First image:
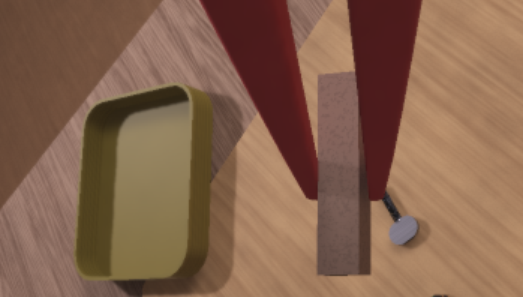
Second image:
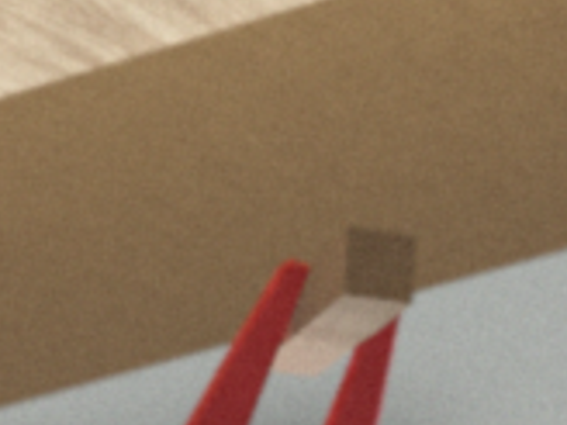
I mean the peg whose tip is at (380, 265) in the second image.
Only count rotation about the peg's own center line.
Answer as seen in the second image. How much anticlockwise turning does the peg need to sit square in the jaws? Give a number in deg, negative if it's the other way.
-12
